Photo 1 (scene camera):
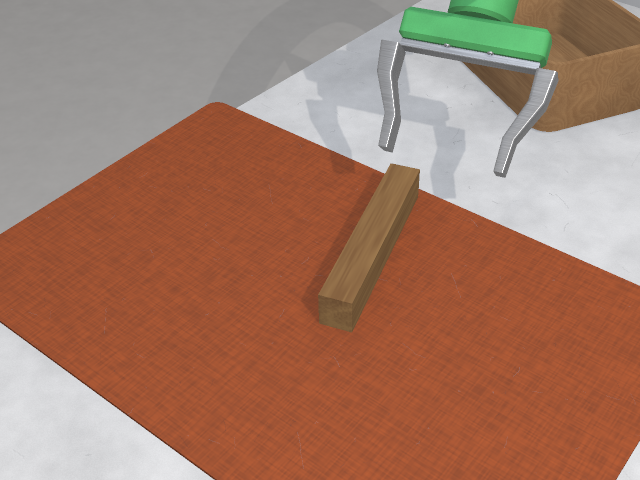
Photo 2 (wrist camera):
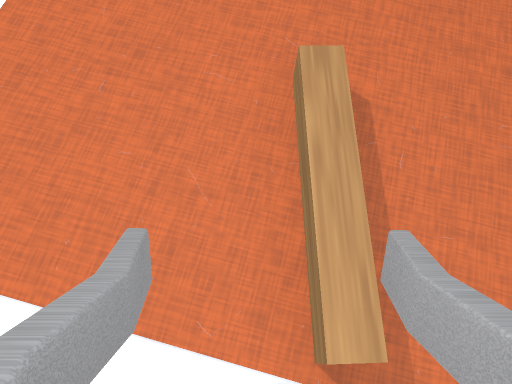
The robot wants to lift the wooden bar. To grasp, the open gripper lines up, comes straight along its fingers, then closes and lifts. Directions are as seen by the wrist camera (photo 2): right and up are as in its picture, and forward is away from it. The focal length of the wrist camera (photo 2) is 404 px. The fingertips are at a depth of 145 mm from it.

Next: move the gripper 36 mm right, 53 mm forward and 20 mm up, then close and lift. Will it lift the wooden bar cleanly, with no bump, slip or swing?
Yes

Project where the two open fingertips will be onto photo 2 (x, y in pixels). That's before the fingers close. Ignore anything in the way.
(252, 196) and (422, 198)

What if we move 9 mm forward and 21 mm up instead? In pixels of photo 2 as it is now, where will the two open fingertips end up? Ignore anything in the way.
(156, 195) and (377, 198)

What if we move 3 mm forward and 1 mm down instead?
(152, 257) and (381, 258)
